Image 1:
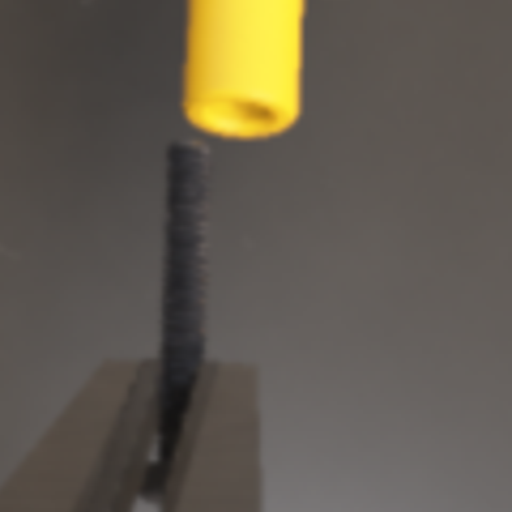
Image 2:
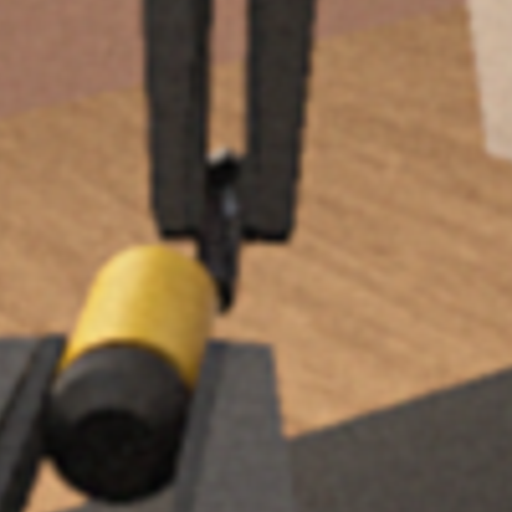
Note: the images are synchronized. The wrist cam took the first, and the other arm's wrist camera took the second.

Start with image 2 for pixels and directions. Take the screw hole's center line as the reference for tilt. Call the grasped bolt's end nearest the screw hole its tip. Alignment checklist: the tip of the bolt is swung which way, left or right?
right
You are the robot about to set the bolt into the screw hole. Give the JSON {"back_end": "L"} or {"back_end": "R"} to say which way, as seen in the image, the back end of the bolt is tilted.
{"back_end": "L"}
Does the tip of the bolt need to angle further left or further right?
Further left
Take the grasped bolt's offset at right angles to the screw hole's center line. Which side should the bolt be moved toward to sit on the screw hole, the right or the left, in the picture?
left
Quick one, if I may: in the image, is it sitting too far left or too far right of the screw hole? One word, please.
right
